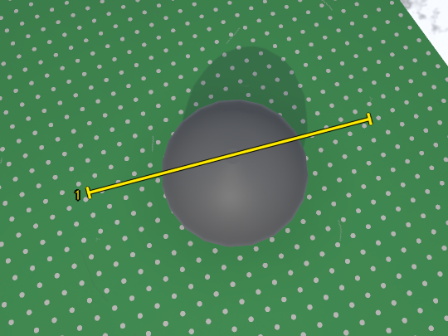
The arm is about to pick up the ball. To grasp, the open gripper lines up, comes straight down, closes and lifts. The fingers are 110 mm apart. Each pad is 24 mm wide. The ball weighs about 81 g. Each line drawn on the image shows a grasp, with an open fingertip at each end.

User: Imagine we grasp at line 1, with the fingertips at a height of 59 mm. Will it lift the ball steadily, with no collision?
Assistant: No.
